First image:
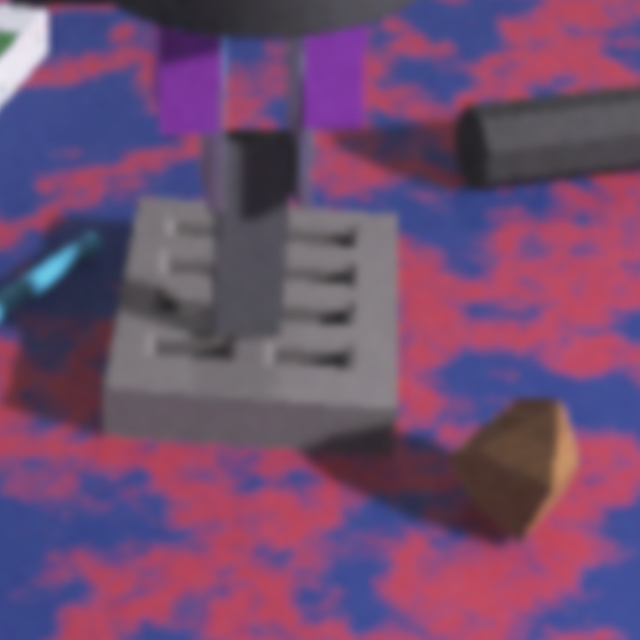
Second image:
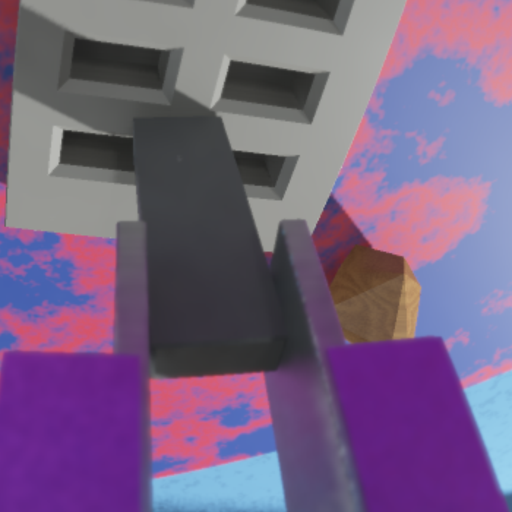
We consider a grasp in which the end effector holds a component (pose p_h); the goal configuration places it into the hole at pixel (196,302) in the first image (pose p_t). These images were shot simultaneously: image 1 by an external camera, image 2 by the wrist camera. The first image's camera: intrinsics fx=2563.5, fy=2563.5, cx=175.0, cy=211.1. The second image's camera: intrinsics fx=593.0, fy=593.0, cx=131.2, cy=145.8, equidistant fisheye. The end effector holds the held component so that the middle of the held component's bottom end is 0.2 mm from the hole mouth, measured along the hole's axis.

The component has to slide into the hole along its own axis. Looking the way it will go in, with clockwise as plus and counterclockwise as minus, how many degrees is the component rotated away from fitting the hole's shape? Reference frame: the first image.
-10°
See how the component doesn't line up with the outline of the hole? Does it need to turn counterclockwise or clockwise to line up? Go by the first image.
clockwise
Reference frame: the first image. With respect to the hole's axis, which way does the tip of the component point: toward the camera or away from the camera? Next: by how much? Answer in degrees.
1° toward
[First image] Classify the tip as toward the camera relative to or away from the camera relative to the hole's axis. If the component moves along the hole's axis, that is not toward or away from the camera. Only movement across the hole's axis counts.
Toward
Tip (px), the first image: x=245, y=329
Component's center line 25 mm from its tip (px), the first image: x=250, y=241
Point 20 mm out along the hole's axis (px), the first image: x=199, y=233
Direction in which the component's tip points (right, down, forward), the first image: [-0.04, 0.88, 0.47]
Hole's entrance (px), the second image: x=119, y=69
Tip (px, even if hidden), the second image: x=176, y=132
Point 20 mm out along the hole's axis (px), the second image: x=122, y=128
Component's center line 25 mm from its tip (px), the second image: x=192, y=215
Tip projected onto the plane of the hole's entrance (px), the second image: x=176, y=131
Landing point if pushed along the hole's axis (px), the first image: x=245, y=330
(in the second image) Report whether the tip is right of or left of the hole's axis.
Right
